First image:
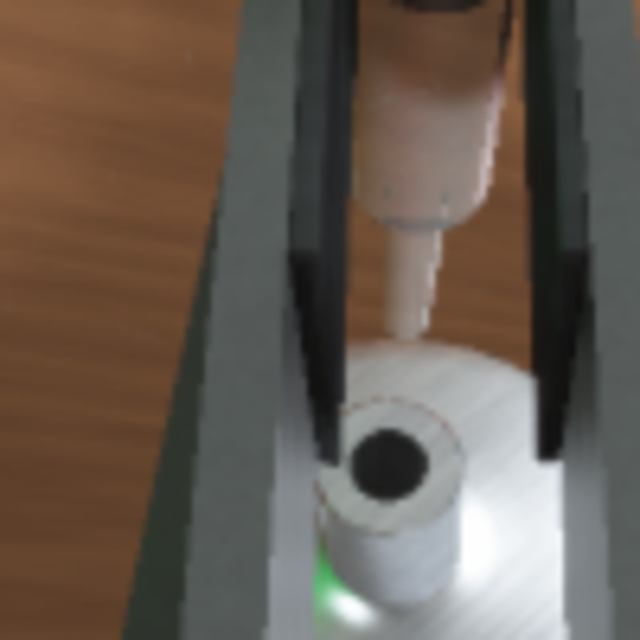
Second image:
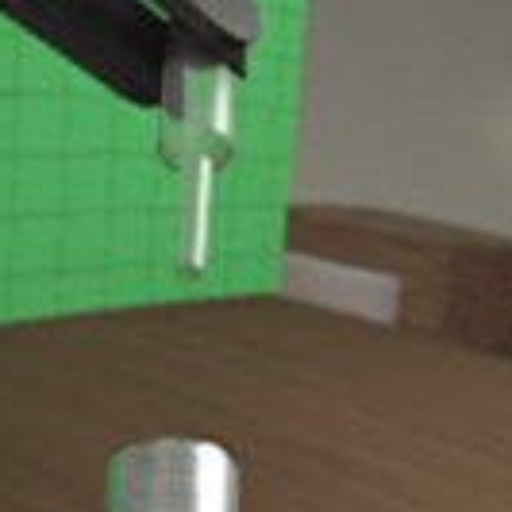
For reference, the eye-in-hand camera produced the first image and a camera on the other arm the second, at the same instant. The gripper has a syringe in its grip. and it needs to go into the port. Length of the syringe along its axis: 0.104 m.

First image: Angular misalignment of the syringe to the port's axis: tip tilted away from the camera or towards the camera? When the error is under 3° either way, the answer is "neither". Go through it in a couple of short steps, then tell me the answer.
If it were straight, the syringe would be seen about 28° from end-on
It's seen about 27° from end-on
Its rear end leans 28 - 27 = 1° towards the camera, so its tip points away from the camera
=> neither
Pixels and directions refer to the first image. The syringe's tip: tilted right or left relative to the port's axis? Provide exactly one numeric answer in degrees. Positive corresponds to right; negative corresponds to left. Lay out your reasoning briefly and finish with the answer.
Tip at [404, 319]
30 mm back along its center line: [424, 98]
If it were straight, that would be at [394, 88]
The difference has a component of 28.8 px right
At about 16.16 px/mm, that's 28.8 / 16.16 = 1.8 mm
Its rear end leans asin(1.8 / 30) = 3° that way, so its tip points left
=> -3
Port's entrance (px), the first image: [388, 465]
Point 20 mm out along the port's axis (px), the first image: [380, 365]
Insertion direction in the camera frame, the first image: [0.00, 0.66, 0.76]
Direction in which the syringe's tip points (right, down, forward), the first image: [-0.06, 0.64, 0.77]
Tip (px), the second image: [189, 273]
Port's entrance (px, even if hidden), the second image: [171, 475]
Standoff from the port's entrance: 27.7 mm
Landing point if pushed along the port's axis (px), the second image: [186, 468]
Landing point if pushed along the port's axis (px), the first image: [411, 464]
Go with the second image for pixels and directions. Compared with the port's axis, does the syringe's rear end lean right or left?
Right
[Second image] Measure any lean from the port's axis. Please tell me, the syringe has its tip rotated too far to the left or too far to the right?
Too far to the left.
